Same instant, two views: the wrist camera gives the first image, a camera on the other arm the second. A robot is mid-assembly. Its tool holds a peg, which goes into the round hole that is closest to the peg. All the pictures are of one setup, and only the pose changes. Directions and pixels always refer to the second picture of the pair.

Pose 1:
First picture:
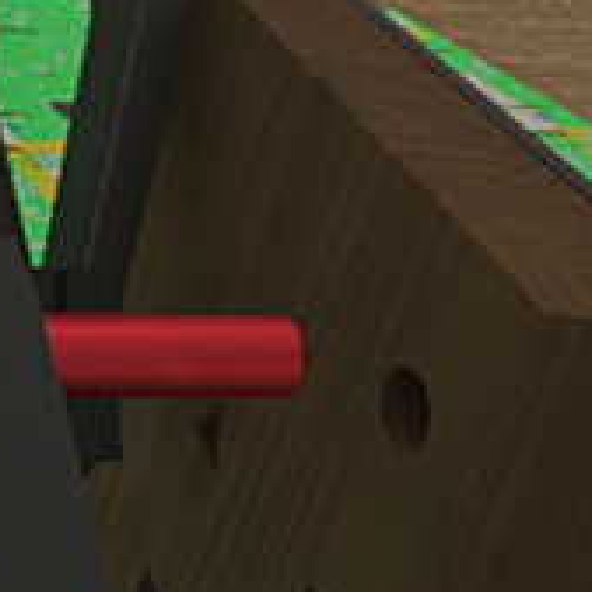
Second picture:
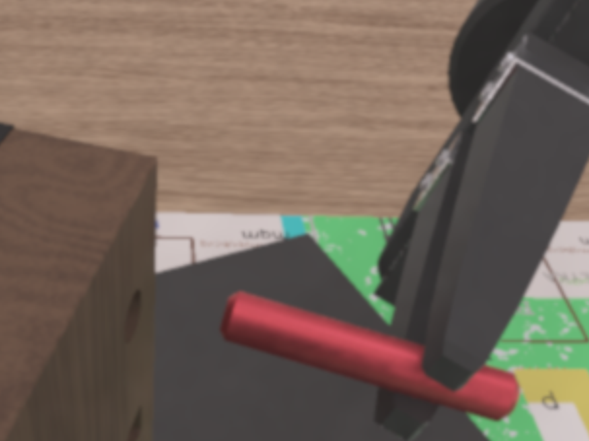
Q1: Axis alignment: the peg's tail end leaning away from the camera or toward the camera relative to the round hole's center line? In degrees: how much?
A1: away, 4°
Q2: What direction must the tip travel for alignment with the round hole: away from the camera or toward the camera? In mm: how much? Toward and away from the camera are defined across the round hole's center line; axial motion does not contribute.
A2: away, 4.2 mm
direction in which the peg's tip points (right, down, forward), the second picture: [-0.96, -0.29, 0.03]

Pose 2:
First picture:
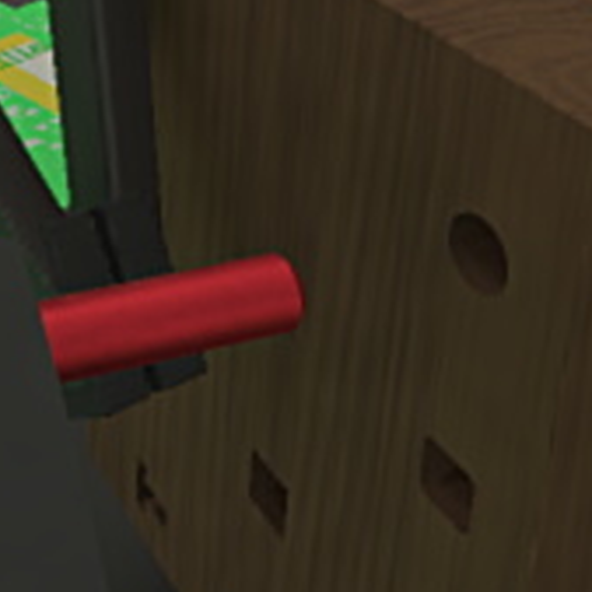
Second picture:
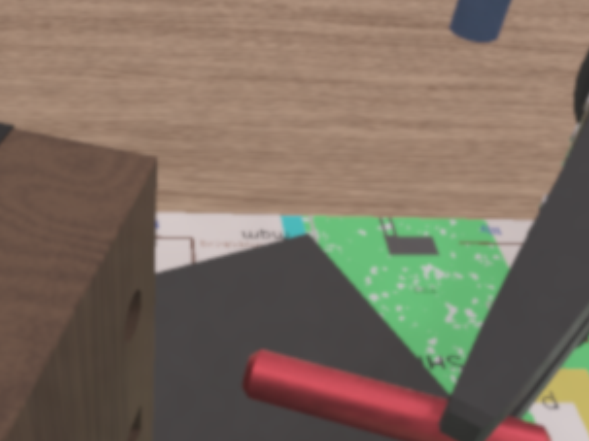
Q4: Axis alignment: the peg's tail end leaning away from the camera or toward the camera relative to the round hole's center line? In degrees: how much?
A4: toward, 3°
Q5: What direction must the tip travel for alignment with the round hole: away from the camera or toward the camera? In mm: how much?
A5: away, 1.9 mm
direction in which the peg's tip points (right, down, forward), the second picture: [-0.95, -0.27, 0.15]

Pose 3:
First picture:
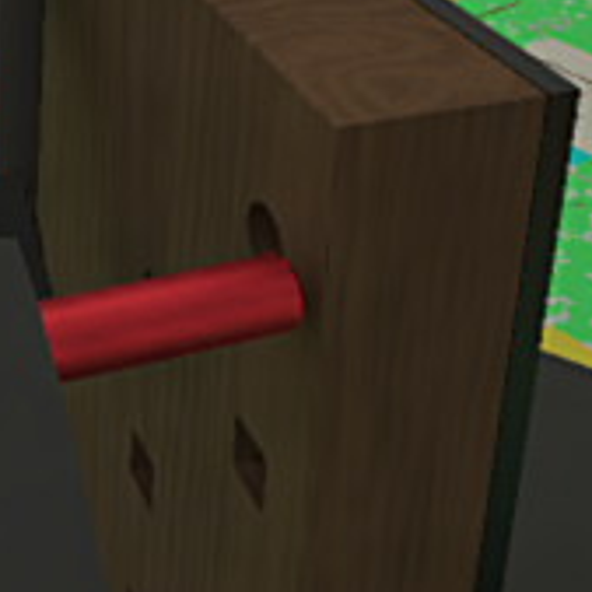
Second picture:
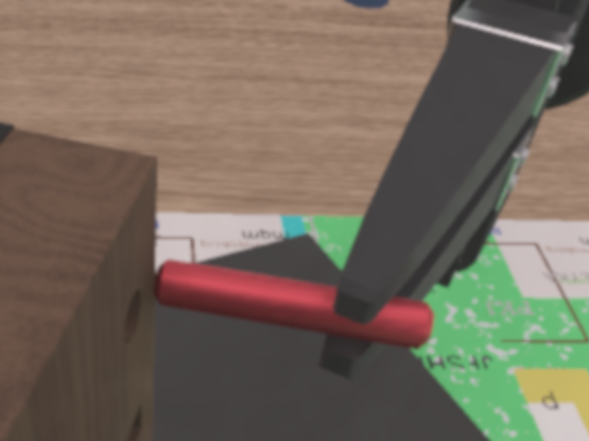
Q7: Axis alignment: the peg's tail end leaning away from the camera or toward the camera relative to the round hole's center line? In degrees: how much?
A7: away, 2°
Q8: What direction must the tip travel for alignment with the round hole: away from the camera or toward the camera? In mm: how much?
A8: toward, 7.1 mm
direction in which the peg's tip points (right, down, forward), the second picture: [-0.98, -0.18, 0.08]

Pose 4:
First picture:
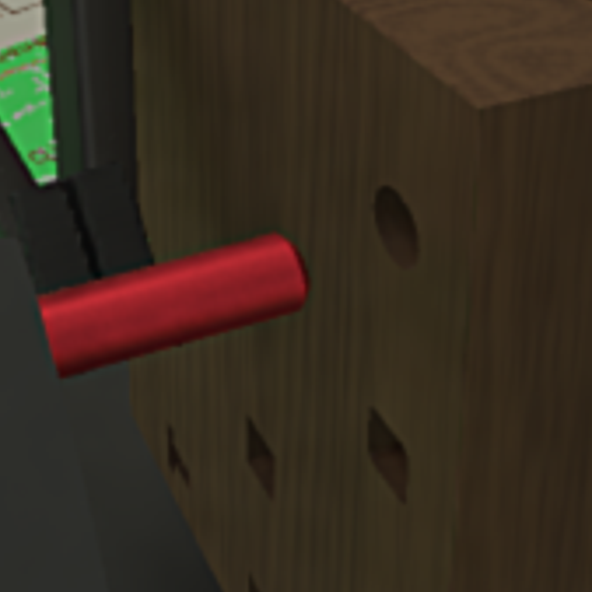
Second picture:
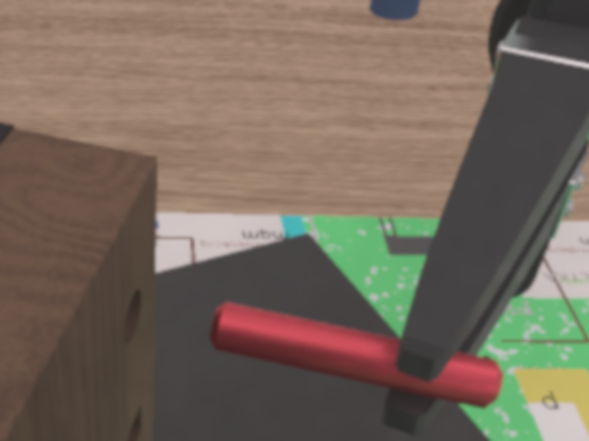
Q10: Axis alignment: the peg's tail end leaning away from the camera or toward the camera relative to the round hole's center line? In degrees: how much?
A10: away, 2°
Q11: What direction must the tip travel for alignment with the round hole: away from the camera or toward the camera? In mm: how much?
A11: toward, 2.1 mm
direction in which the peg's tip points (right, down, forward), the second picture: [-0.97, -0.22, 0.08]
